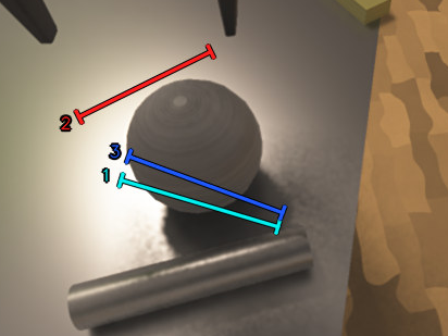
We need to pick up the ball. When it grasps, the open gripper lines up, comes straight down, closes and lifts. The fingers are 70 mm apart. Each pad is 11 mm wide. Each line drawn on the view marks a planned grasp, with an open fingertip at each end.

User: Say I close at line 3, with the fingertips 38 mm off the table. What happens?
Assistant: A finger hits the ball on the way in.
